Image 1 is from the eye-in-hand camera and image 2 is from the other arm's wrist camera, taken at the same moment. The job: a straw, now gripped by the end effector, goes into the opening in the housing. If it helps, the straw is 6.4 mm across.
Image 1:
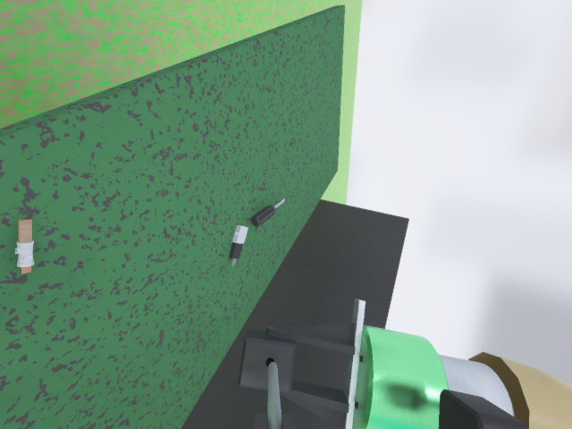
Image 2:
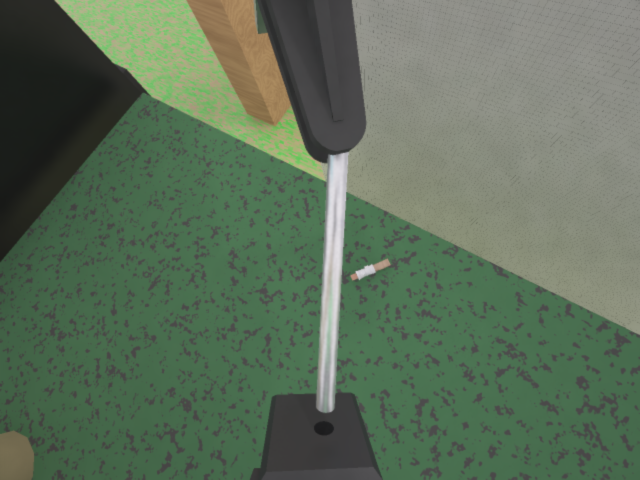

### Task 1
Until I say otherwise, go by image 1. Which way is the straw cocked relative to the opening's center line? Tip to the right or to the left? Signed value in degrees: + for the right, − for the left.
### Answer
-1.7
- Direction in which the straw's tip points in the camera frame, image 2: [-0.04, 0.99, 0.10]
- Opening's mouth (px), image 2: (323, 428)
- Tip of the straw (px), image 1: (272, 366)
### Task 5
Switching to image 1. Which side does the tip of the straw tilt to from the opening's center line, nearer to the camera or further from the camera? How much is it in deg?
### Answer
Further, 2.2 degrees
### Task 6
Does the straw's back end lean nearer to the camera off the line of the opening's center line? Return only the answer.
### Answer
Yes
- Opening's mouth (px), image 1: (270, 362)
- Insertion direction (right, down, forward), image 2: [0.00, 1.00, 0.07]
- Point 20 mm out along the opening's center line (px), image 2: (324, 373)
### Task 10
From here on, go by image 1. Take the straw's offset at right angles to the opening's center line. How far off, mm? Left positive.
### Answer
-2 mm
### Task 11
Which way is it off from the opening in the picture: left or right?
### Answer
Right
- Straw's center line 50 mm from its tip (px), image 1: (273, 392)
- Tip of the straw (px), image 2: (325, 406)
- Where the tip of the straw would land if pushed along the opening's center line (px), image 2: (325, 433)
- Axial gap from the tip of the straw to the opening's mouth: 10 mm
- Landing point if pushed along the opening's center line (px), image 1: (273, 362)
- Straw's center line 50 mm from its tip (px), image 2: (332, 262)
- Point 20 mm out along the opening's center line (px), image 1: (269, 371)
